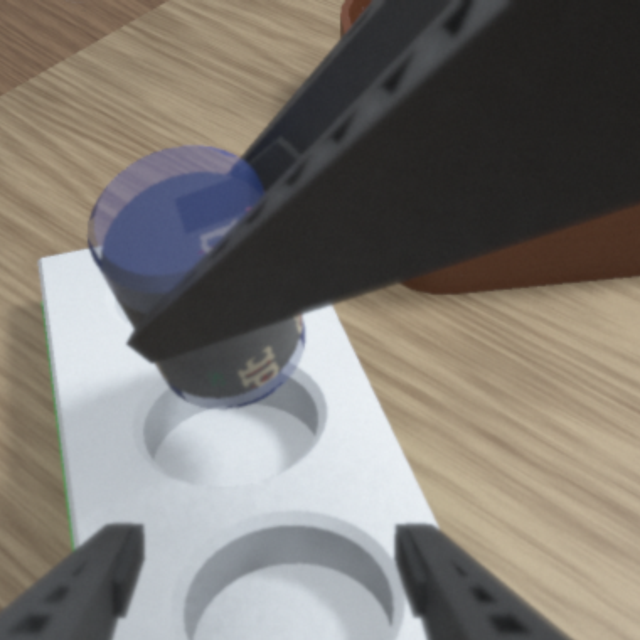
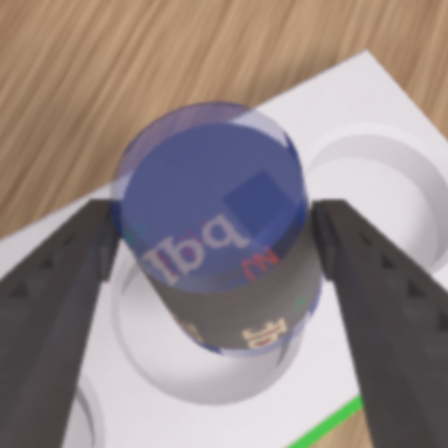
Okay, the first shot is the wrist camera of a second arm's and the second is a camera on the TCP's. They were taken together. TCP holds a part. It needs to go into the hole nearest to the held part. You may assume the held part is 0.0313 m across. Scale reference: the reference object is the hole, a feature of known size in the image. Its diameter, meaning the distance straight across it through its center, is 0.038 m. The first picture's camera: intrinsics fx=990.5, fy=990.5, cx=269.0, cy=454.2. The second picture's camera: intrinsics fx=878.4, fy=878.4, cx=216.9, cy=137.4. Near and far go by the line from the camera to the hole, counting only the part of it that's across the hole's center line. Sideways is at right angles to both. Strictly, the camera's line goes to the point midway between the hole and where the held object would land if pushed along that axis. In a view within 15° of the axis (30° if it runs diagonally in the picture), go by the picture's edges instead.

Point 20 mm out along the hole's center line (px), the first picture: [218, 342]
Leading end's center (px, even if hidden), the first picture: [233, 347]
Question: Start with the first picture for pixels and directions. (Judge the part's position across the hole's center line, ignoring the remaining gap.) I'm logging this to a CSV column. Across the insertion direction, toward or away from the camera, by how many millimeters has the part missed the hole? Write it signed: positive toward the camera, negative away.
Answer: -4.0
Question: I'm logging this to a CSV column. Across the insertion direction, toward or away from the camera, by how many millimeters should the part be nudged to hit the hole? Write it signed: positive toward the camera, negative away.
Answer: 4.0
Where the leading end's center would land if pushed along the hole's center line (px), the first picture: [240, 401]
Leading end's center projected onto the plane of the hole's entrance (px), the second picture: [232, 309]
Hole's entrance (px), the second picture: [209, 306]
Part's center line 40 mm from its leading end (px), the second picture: [207, 189]
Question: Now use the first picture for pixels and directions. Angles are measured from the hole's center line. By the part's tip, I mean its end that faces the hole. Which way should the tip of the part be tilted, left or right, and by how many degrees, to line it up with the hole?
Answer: Left, 10 degrees
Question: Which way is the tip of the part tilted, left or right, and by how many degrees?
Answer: Right, 10 degrees
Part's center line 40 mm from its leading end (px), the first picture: [177, 223]
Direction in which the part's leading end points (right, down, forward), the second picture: [0.18, 0.52, 0.84]
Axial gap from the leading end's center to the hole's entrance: 1.50 cm
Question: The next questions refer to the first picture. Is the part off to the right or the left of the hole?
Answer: It's off to the right.
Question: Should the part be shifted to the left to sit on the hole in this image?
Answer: Yes
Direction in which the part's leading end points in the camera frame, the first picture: [0.21, 0.44, 0.88]
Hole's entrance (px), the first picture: [229, 415]
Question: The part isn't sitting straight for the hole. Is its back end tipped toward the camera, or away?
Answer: Toward
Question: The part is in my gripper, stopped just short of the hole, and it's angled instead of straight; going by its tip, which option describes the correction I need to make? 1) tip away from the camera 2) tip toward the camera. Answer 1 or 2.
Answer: 2
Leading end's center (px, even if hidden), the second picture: [245, 283]
